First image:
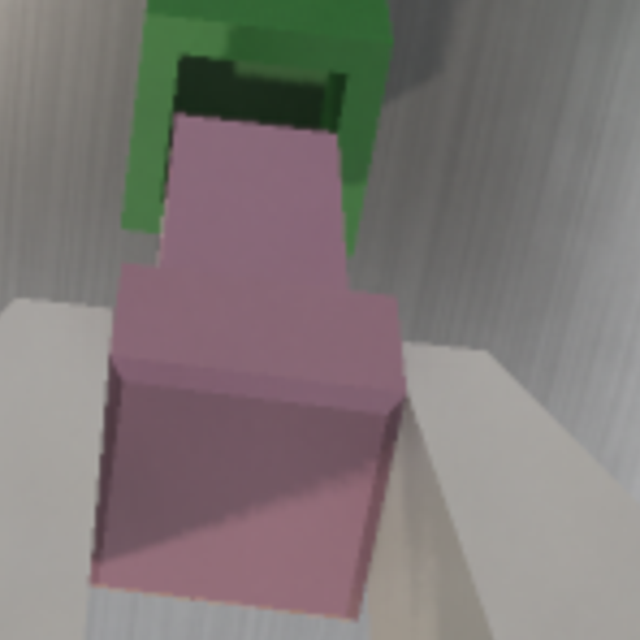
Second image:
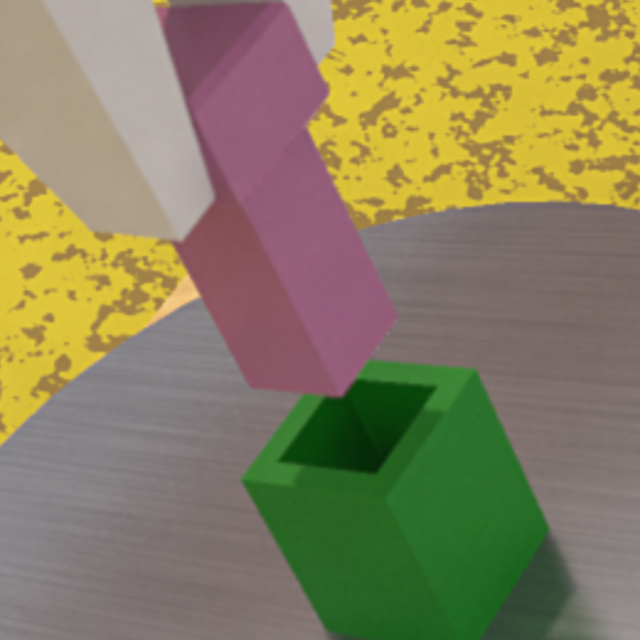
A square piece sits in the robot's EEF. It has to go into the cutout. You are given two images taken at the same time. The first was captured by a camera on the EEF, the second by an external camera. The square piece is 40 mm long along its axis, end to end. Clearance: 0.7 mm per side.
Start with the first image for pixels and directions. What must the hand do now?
It's lined up and straight, so slide it straight in.
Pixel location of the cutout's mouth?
(252, 139)
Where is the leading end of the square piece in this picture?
(246, 190)
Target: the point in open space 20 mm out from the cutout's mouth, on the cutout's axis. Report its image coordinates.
(249, 260)
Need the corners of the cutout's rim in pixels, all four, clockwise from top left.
(179, 53), (348, 73), (322, 221), (160, 201)
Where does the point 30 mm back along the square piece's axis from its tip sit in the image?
(240, 408)
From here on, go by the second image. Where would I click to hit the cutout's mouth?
(357, 424)
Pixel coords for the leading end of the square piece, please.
(326, 358)
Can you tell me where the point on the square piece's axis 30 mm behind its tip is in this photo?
(211, 133)
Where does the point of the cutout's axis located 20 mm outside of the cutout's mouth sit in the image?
(285, 284)
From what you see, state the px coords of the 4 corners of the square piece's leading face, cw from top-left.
(313, 322), (391, 327), (341, 396), (262, 389)
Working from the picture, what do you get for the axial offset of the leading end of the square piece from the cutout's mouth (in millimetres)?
9.3 mm
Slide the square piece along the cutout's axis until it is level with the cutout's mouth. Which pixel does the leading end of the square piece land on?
(359, 421)
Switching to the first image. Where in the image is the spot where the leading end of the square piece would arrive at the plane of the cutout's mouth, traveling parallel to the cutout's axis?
(247, 137)
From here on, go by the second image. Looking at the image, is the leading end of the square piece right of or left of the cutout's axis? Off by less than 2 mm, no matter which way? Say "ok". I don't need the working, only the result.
ok
